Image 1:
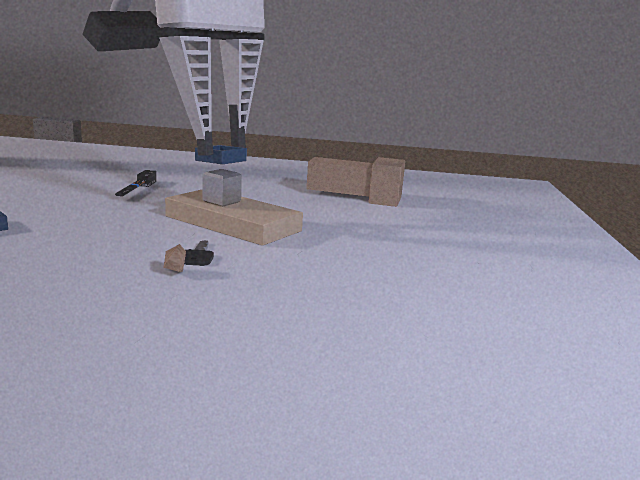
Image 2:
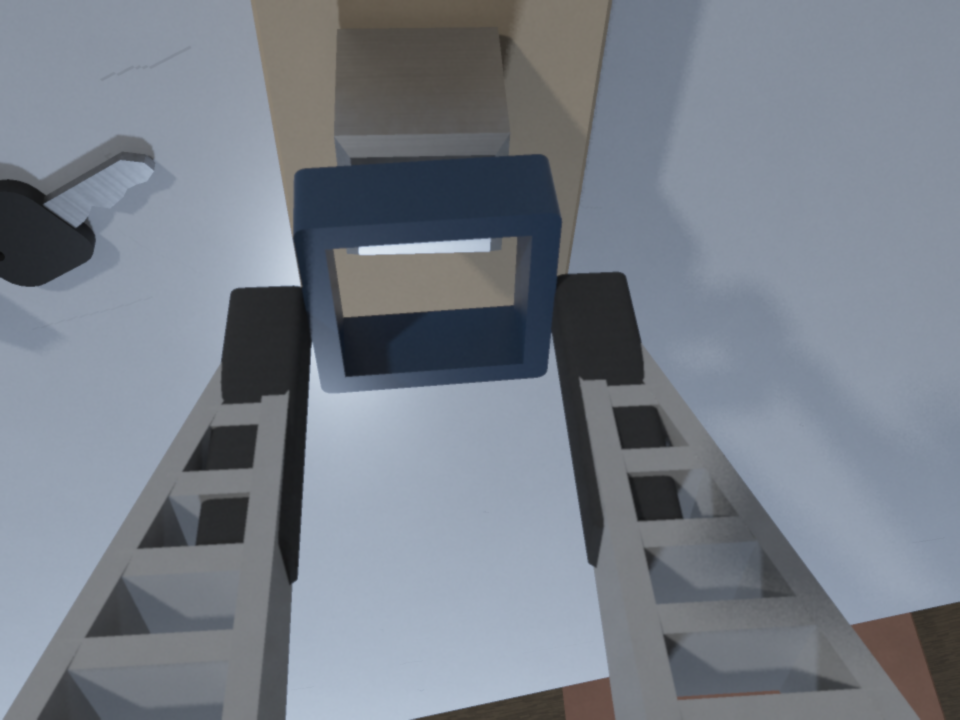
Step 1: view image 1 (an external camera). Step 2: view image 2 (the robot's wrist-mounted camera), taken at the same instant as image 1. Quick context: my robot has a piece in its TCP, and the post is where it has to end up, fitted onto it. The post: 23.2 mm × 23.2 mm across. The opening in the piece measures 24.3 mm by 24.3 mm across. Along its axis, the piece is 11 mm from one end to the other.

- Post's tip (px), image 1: (222, 172)
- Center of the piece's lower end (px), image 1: (221, 160)
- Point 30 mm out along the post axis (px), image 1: (222, 136)
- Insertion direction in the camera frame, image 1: [-0.06, 0.95, 0.32]
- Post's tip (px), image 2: (424, 207)
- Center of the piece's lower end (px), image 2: (426, 250)
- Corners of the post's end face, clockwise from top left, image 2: (350, 157), (495, 154), (489, 251), (359, 254)
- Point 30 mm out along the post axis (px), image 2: (431, 385)
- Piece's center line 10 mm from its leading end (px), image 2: (431, 306)
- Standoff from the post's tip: 9.4 mm
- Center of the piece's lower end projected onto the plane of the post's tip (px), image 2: (424, 199)
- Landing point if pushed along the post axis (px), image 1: (220, 171)
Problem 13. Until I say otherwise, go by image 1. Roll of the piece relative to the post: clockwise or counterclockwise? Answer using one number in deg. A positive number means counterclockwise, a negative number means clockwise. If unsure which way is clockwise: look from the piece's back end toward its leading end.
1
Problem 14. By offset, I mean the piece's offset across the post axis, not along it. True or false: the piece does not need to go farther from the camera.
True
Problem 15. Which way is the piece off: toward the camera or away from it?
Away from the camera, 1.0 mm.
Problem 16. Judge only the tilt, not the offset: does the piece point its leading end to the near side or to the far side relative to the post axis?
Near side
